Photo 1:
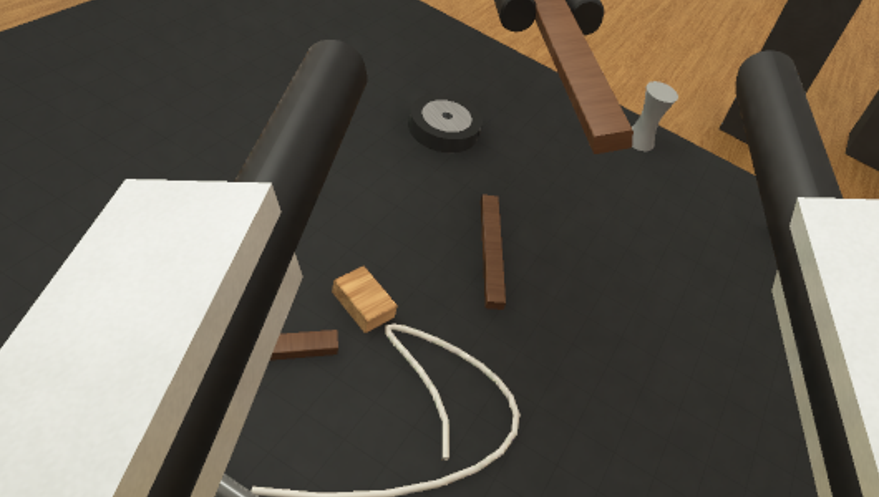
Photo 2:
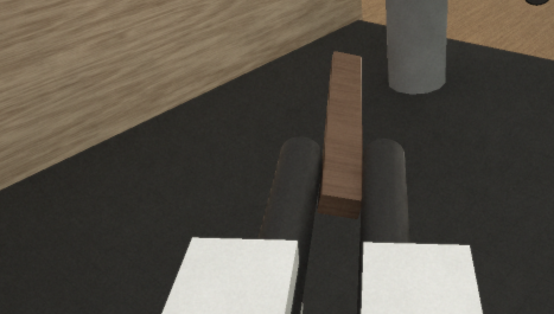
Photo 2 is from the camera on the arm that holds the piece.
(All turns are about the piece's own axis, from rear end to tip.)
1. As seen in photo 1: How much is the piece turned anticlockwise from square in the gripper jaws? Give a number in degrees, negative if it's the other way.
12

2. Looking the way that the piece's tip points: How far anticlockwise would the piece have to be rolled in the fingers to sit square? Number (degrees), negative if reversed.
12
